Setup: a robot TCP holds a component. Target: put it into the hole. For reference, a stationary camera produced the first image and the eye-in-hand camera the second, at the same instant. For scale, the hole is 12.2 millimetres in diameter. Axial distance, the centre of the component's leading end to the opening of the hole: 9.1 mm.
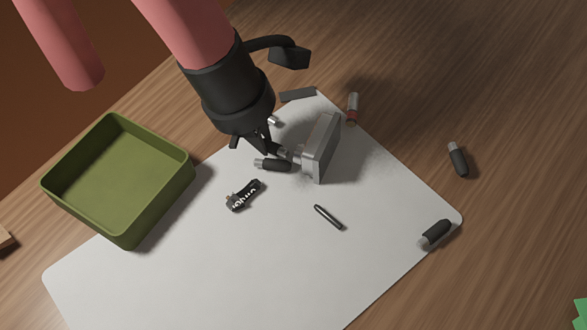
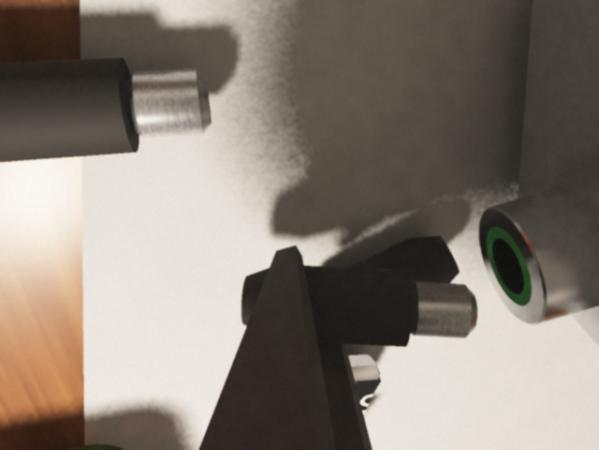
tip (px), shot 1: [287, 154]
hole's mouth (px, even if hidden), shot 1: [296, 152]
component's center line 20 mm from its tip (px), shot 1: [275, 149]
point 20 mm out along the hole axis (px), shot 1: [282, 148]
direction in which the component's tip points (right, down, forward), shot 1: [0.76, 0.32, -0.56]
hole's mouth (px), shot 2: [507, 265]
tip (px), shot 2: [471, 311]
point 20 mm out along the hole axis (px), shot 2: [415, 293]
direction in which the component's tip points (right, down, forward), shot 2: [1.00, 0.04, -0.06]
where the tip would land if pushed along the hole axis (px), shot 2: [512, 298]
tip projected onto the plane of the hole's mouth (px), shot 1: [294, 156]
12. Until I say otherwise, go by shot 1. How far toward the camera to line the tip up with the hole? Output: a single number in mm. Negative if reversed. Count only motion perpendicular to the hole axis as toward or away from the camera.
-6.0
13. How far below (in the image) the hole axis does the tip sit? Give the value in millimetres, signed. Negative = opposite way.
+5.2
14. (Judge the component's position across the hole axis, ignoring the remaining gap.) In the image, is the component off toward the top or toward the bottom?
Bottom
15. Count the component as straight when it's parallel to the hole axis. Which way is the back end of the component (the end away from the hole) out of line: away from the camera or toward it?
Away from the camera
